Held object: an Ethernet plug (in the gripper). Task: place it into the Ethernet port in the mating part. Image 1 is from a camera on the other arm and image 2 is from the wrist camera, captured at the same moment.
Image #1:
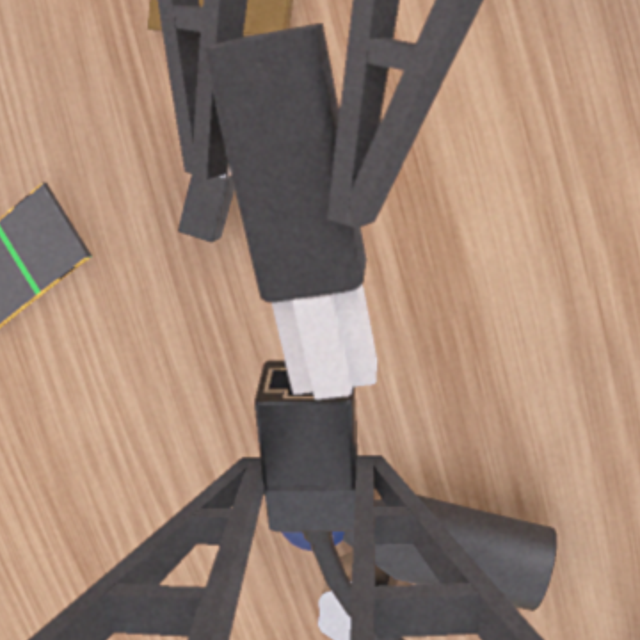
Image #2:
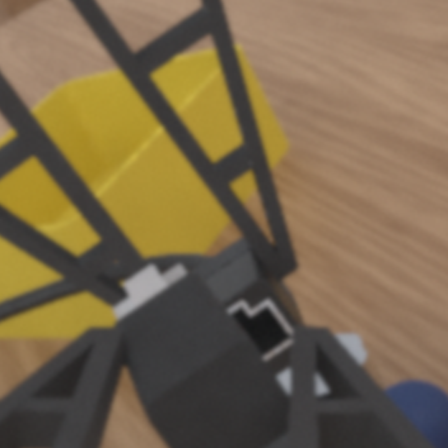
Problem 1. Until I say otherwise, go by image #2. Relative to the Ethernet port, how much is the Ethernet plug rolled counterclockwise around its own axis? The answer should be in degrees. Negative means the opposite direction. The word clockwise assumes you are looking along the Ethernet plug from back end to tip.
-2
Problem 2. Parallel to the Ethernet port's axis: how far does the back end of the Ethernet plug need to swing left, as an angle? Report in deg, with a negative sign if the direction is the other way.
8
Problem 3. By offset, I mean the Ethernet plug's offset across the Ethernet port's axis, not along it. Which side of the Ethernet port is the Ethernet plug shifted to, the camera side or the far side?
The camera side, 11.3 mm.
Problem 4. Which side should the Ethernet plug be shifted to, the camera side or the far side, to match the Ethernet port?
The far side, 11.3 mm.
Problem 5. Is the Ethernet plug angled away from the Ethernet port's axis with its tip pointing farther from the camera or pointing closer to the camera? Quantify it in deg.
farther, 3°
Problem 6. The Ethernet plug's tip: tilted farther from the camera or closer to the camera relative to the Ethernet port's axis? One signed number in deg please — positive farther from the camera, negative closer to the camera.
3
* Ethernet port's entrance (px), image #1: (305, 379)
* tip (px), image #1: (336, 378)
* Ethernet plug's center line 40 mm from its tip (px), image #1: (278, 100)
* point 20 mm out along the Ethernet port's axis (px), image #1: (298, 265)
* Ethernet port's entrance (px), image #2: (248, 342)
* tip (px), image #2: (158, 303)
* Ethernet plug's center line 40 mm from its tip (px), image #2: (209, 390)
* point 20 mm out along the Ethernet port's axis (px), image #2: (261, 392)
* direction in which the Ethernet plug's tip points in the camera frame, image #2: [-0.27, -0.10, 0.96]
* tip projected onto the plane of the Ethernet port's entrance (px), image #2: (157, 286)
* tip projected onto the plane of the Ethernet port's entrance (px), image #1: (339, 429)
